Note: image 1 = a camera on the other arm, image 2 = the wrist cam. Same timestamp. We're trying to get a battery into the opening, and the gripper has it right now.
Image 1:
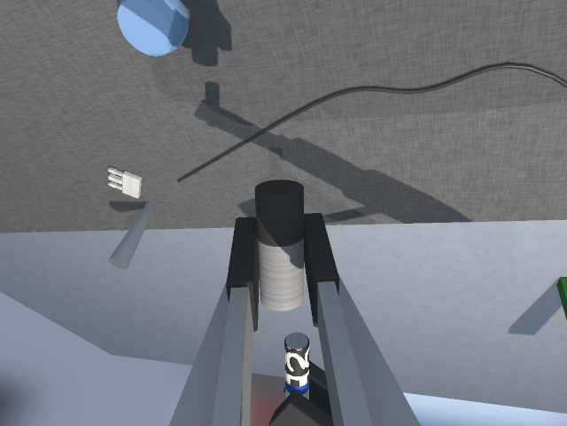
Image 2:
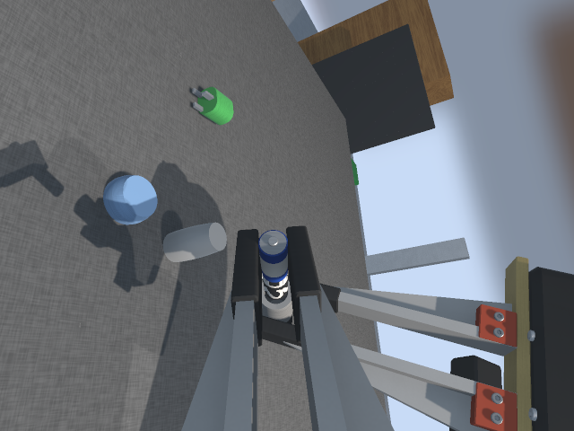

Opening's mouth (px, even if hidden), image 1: (282, 297)
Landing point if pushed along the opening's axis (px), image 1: (296, 300)
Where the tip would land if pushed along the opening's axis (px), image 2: (277, 304)
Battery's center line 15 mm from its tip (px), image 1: (297, 367)
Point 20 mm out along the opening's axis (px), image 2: (275, 276)
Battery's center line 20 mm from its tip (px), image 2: (274, 270)
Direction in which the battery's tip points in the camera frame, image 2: [-0.01, 0.55, 0.83]
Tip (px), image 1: (296, 340)
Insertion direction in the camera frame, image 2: [-0.01, 0.55, 0.83]
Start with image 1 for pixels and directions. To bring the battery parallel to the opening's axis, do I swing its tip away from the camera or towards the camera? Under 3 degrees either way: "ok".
ok
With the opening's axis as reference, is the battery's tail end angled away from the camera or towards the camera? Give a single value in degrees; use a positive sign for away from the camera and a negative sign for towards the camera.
0
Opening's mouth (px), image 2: (276, 292)
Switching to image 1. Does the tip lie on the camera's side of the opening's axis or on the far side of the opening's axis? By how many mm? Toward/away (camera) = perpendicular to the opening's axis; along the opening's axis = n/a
2.2 mm to the camera's side
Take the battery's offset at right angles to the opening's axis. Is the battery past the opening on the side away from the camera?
No
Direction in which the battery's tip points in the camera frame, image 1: [-0.01, -0.93, -0.37]
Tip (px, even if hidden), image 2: (276, 289)
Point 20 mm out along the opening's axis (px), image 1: (283, 336)
